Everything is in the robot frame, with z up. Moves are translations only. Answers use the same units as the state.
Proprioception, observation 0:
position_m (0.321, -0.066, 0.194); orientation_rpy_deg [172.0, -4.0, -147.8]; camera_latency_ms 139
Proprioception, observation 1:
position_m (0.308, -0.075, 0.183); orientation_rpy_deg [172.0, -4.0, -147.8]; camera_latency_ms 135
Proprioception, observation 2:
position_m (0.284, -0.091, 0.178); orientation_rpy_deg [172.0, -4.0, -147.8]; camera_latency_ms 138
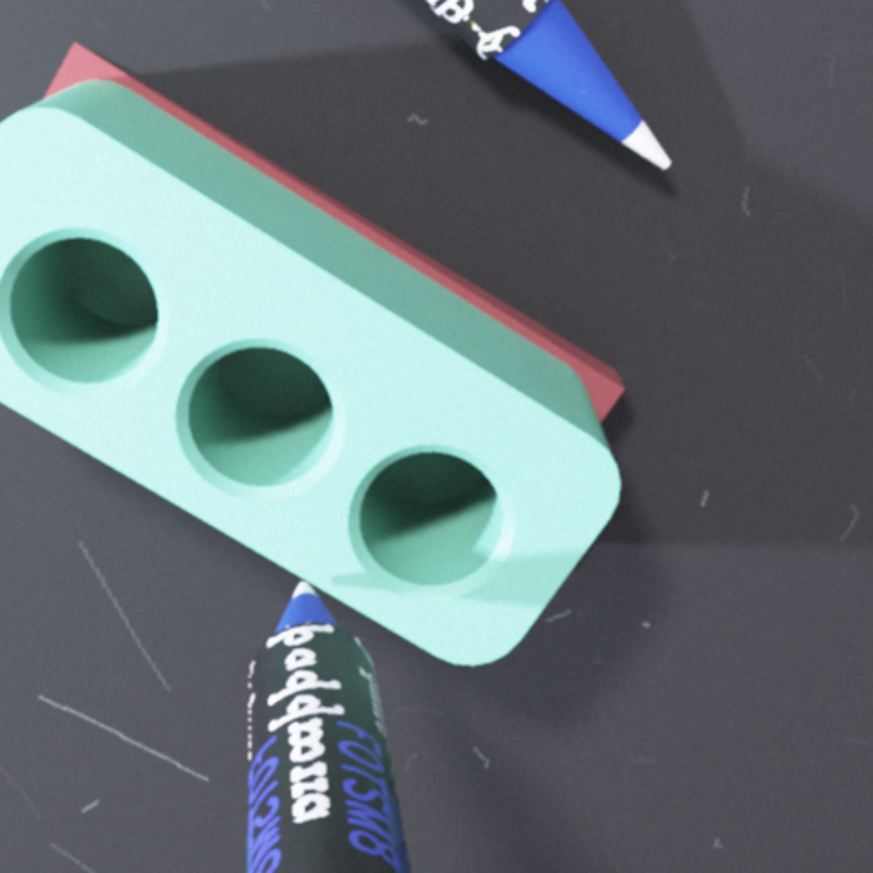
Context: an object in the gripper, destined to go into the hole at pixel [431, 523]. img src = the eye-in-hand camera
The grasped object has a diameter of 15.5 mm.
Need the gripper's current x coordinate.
0.284 m
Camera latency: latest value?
138 ms
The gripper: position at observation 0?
(0.321, -0.066, 0.194)
